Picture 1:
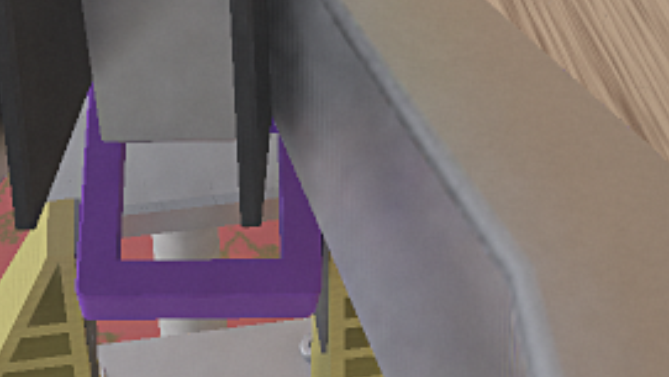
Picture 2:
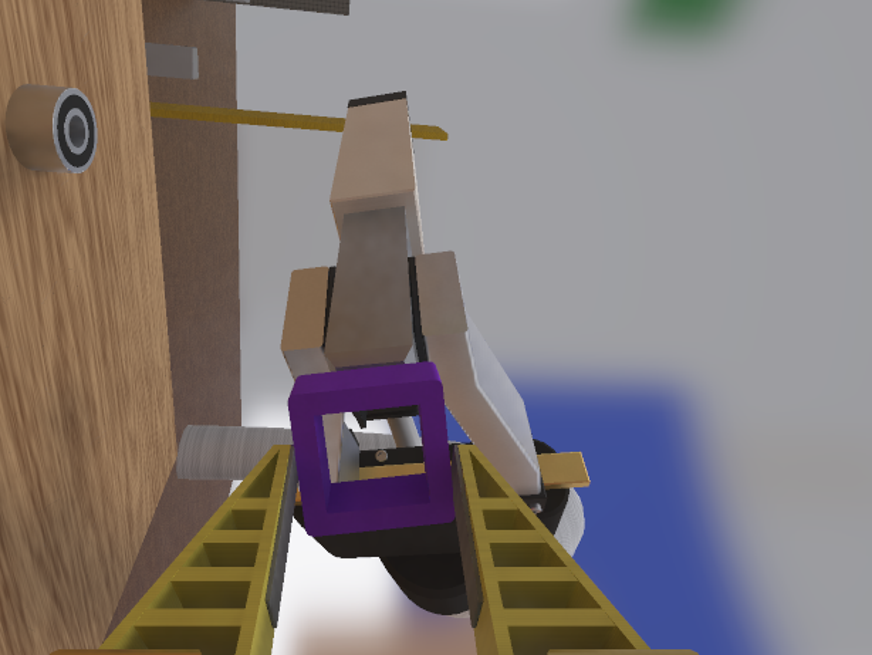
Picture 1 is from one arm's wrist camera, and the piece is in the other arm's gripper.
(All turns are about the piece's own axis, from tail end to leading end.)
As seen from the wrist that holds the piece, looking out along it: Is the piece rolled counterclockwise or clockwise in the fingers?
Counterclockwise

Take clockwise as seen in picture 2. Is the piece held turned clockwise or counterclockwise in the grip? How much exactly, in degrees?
Counterclockwise, 6 degrees

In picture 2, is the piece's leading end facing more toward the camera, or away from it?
Away

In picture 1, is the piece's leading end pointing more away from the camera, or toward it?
Toward

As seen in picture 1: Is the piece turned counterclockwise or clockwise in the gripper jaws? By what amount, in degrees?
Clockwise, 6 degrees
